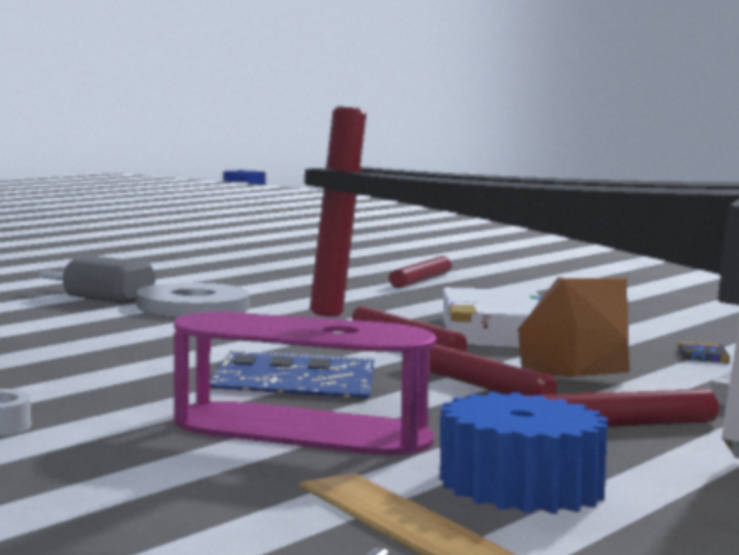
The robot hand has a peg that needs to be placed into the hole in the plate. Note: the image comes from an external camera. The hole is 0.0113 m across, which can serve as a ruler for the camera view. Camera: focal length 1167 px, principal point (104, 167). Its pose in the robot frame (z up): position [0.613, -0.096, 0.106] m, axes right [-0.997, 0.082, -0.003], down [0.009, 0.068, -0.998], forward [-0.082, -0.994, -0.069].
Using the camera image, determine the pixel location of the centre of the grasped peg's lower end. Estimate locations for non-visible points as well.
(325, 315)
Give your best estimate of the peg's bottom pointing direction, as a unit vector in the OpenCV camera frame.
[-0.11, 0.99, 0.05]
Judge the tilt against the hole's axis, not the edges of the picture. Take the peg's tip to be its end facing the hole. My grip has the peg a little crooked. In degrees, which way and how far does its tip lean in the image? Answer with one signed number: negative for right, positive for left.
6°
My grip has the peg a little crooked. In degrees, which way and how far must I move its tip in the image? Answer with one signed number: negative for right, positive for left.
-6°
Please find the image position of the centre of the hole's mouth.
(341, 329)
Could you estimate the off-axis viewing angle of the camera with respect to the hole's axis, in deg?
78°
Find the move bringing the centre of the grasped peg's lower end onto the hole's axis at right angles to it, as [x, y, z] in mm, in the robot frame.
[-3.9, 3.3, 0.0]
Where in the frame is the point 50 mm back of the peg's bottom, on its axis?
(344, 153)
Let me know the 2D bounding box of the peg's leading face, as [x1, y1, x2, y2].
[313, 312, 338, 317]
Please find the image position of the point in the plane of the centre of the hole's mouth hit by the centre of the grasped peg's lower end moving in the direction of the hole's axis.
(325, 327)
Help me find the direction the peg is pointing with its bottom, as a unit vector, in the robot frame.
[0.11, 0.01, -0.99]
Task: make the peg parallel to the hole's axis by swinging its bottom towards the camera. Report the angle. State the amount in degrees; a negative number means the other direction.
-2
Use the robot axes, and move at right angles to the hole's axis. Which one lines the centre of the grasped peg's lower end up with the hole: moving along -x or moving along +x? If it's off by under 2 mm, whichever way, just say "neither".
-x
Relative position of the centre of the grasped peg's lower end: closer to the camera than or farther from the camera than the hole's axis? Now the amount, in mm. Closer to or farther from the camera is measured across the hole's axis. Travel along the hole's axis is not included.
Unclear from this view: somewhere between 7 mm closer and 4 mm farther. A closer look or another angle would help.
